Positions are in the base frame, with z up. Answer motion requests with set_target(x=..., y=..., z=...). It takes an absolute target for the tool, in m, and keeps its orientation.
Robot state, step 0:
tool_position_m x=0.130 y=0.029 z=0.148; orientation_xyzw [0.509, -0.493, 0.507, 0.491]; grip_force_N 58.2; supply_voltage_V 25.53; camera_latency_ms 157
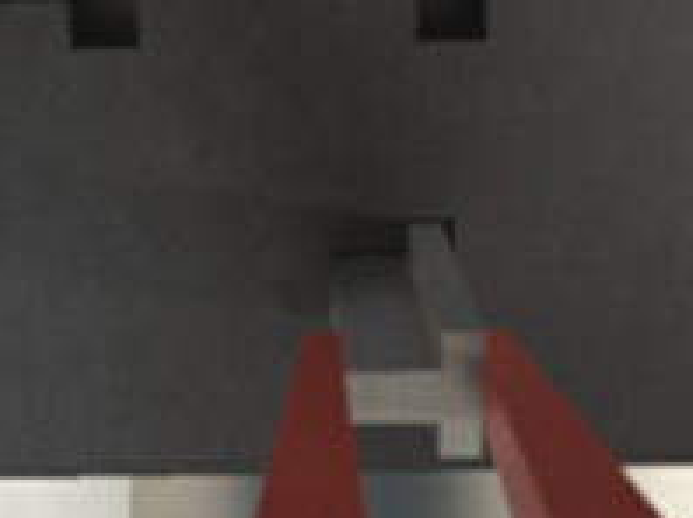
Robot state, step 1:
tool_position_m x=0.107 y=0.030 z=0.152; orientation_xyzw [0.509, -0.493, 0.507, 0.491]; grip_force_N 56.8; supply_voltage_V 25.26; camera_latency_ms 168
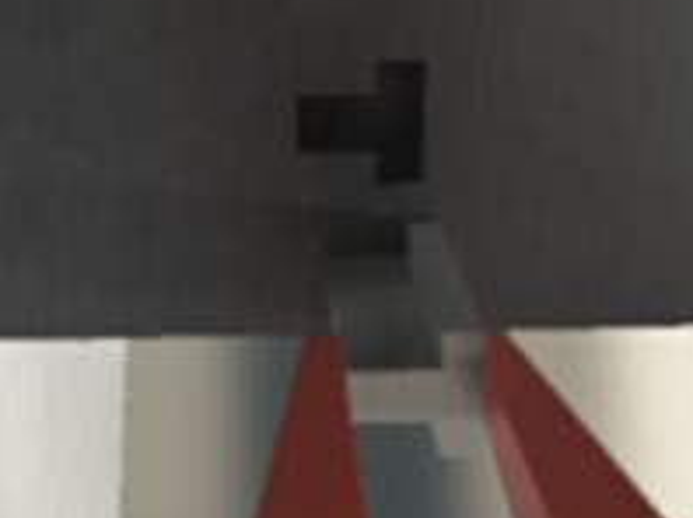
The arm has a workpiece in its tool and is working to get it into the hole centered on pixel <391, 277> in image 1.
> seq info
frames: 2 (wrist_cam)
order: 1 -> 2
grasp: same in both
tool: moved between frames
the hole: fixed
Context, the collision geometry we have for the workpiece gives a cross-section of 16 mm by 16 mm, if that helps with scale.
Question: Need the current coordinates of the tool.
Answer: x=0.107 y=0.030 z=0.152
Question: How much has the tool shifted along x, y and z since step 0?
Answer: x=-0.023 y=0.001 z=0.004
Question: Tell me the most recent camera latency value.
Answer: 168 ms
